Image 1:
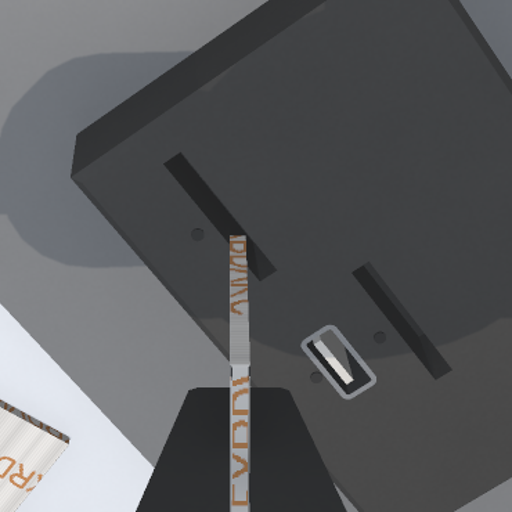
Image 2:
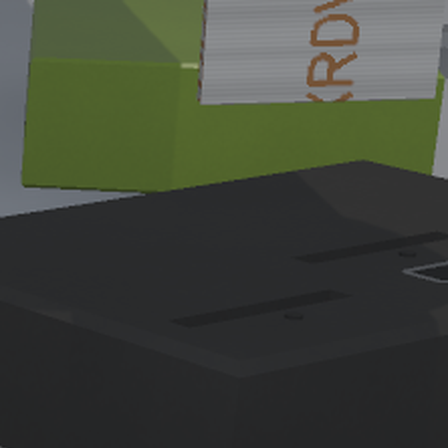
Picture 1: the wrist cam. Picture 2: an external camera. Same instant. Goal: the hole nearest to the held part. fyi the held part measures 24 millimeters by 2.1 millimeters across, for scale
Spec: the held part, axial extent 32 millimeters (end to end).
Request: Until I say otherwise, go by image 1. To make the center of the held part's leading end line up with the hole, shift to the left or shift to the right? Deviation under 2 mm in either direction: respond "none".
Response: none
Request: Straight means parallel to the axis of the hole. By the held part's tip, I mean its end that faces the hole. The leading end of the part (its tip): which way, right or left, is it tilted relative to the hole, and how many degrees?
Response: Right, 3°
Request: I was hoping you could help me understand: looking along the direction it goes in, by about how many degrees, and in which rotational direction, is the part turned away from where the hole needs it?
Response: 36° clockwise
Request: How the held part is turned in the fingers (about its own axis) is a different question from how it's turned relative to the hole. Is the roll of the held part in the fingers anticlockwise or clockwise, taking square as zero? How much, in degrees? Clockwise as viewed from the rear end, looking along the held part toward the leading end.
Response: 0°
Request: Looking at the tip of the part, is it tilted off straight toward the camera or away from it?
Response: Away
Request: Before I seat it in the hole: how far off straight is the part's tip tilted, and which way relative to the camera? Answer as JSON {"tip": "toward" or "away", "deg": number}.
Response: {"tip": "away", "deg": 3}
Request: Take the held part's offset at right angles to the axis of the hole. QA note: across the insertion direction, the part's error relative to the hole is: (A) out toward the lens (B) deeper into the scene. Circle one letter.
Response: B
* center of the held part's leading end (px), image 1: (237, 316)
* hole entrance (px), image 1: (221, 218)
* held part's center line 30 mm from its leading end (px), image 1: (239, 450)
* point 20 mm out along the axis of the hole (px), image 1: (229, 286)
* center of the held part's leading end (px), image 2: (315, 100)
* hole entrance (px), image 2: (261, 308)
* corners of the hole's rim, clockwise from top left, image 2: (166, 320), (330, 289), (353, 296), (189, 327)
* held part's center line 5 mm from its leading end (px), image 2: (319, 53)
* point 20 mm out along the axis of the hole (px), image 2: (282, 123)
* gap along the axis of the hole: 22.4 mm
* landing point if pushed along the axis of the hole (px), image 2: (290, 306)
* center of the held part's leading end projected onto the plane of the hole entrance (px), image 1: (227, 237)
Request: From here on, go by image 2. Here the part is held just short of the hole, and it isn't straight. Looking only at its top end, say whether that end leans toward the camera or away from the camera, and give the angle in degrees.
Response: Toward the camera, 4°
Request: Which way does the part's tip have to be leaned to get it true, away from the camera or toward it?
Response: Toward
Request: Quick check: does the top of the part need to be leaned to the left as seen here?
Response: No.
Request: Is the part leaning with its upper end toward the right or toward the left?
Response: Its upper end is leaning toward the left.
